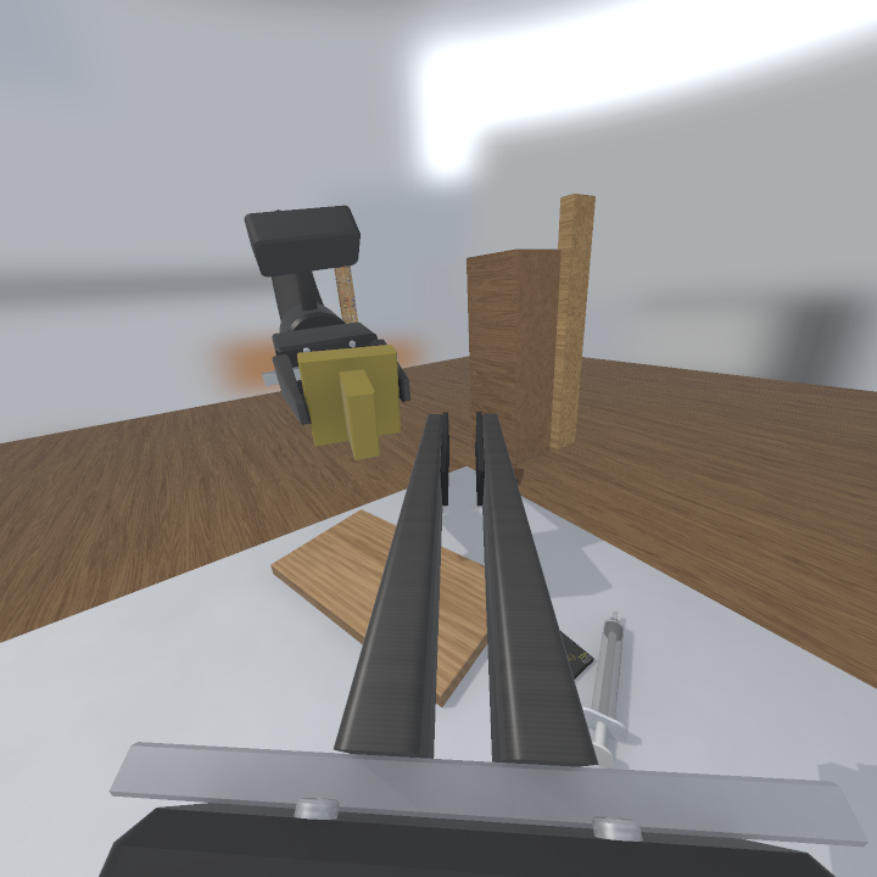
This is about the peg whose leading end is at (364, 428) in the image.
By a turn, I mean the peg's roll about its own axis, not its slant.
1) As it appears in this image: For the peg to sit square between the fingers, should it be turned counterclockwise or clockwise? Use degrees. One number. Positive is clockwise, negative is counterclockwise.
-3
